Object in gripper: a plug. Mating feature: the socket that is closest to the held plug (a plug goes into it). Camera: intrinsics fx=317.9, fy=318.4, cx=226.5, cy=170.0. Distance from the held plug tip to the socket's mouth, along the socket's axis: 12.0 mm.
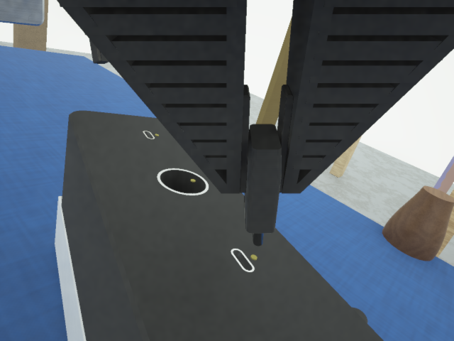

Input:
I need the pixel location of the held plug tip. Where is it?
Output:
x=257, y=234

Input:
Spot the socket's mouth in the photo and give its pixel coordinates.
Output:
x=242, y=260

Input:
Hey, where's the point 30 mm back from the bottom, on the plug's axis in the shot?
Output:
x=264, y=136

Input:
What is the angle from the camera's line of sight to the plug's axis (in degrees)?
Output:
44 deg

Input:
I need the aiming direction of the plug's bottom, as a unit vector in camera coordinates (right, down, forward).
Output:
[0.00, 0.82, 0.57]

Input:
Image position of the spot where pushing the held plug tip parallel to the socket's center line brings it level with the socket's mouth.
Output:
x=243, y=268

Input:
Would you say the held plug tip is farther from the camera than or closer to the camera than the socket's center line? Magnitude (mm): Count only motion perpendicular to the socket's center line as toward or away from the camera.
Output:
Closer, 3.3 mm

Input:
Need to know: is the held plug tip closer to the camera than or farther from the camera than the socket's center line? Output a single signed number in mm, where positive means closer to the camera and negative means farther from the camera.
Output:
+3.3

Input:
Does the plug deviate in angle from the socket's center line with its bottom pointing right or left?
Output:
Right

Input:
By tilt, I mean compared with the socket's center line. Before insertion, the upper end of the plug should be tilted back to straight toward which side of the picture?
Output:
Right

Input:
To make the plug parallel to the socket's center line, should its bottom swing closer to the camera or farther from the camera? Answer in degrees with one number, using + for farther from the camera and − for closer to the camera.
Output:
-15

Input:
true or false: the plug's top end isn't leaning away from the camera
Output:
true

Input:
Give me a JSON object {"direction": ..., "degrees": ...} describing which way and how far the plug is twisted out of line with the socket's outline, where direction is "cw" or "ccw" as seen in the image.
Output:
{"direction": "cw", "degrees": 29}

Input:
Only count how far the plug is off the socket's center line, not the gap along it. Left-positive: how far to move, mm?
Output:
1.2 mm

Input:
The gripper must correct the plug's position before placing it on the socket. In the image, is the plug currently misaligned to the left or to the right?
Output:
To the right
